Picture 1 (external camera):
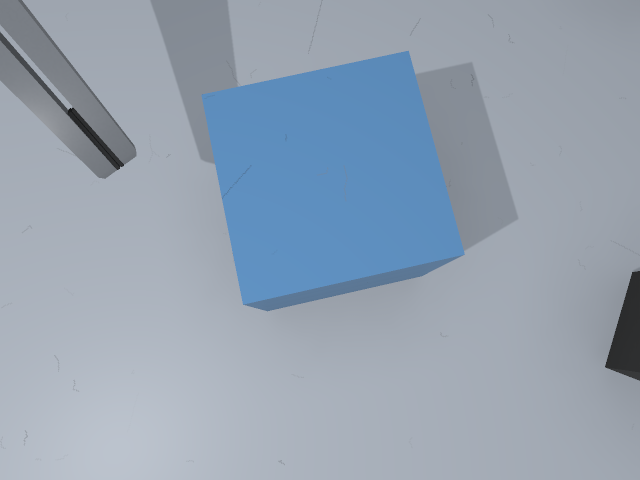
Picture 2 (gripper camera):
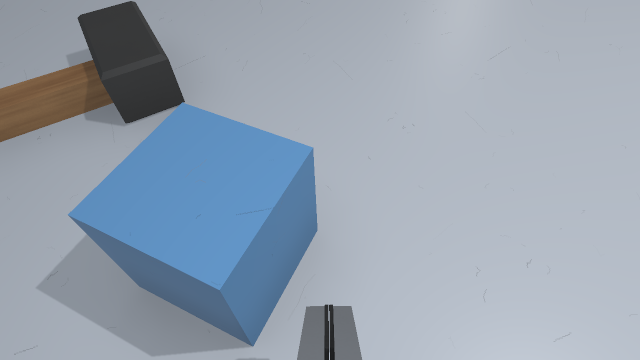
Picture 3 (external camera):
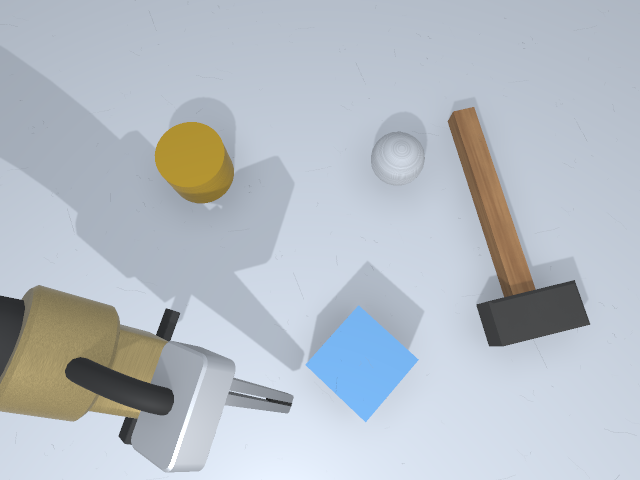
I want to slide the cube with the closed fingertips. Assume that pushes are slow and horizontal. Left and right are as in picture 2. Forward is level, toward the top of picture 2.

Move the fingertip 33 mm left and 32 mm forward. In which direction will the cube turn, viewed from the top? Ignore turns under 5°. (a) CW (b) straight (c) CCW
b

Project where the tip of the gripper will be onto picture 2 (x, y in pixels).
(240, 229)

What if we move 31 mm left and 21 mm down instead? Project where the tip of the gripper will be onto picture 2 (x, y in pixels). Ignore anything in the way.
(246, 333)

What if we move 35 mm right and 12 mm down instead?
(429, 325)
